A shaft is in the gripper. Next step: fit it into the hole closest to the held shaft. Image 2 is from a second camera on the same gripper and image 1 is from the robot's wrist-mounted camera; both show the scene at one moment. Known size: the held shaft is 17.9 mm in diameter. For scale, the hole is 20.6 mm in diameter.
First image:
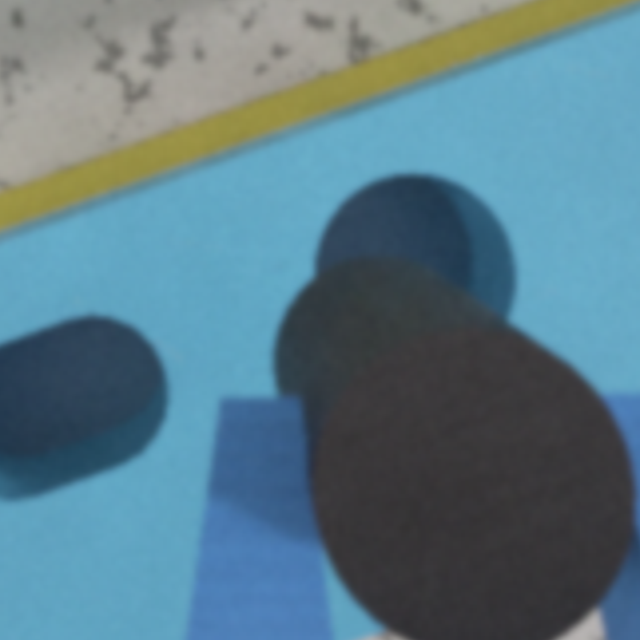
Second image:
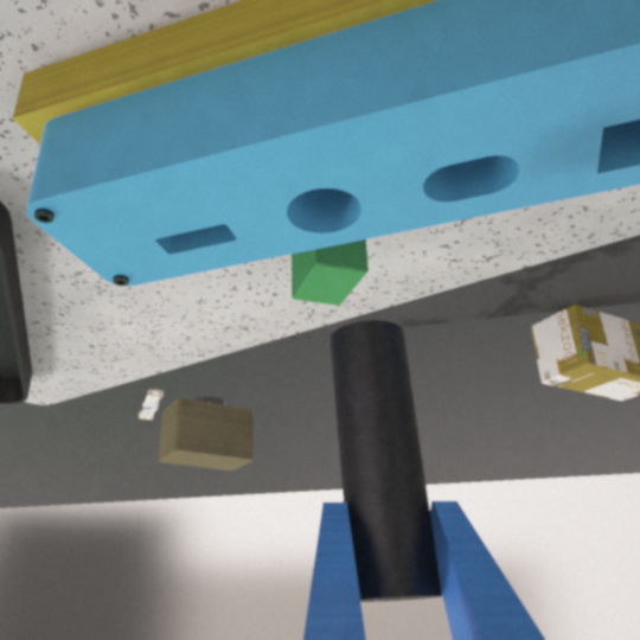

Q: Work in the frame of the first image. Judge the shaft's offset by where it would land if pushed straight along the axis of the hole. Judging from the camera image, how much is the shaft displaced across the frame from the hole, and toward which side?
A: 8.6 mm toward the left
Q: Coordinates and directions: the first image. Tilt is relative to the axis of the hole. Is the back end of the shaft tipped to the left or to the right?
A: left
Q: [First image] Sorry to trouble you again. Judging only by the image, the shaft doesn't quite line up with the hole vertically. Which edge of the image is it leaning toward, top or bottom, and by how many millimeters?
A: Bottom, 4.1 mm
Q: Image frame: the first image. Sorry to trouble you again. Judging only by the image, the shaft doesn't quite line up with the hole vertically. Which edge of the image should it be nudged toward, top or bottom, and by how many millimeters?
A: Top, 4.1 mm
